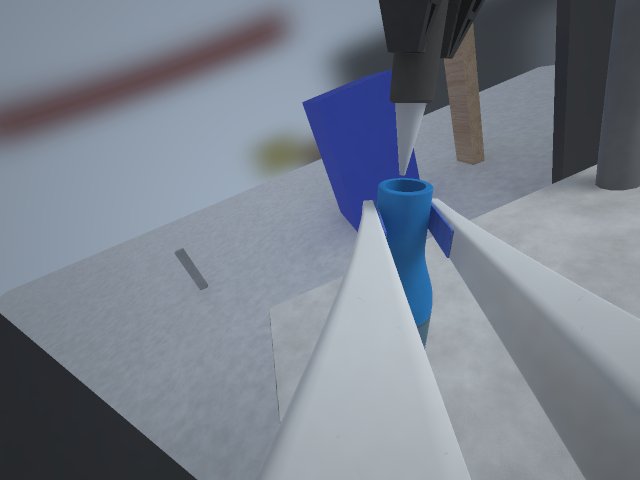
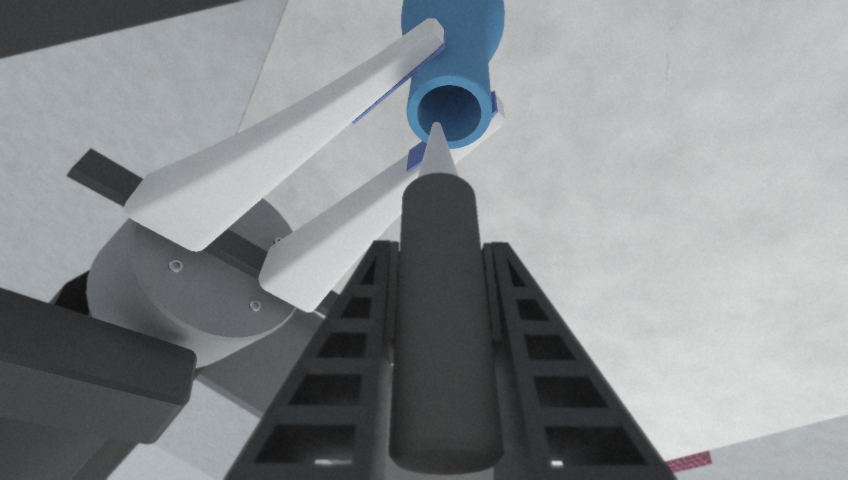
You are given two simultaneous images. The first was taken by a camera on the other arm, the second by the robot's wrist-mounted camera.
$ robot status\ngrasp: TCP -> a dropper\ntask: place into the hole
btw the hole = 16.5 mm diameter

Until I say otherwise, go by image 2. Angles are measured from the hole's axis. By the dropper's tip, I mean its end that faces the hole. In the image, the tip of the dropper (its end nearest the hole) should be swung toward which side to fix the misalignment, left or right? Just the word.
right
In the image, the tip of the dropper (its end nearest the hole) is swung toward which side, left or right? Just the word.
left
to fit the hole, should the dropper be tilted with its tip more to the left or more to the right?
right
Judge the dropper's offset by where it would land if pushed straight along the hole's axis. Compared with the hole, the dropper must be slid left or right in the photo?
Right
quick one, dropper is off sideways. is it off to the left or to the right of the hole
to the left
